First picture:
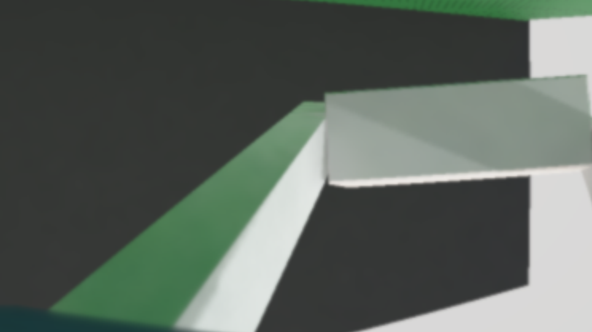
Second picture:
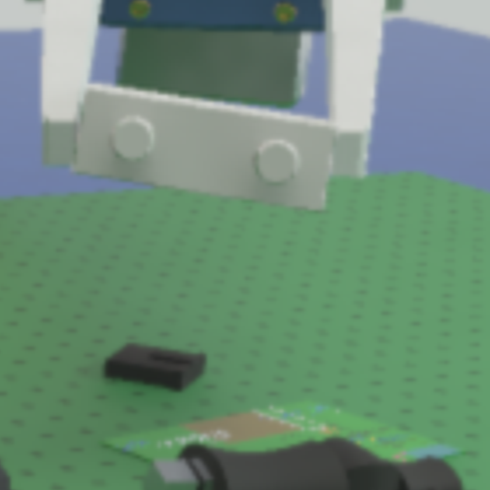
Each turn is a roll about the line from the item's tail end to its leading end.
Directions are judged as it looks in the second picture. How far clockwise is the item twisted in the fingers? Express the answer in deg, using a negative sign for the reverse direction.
7
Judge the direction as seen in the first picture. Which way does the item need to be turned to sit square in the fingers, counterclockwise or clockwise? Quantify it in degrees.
clockwise, 7°
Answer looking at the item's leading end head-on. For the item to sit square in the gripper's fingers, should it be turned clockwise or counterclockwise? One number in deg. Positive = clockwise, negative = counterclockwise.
-7
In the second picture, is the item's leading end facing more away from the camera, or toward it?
toward
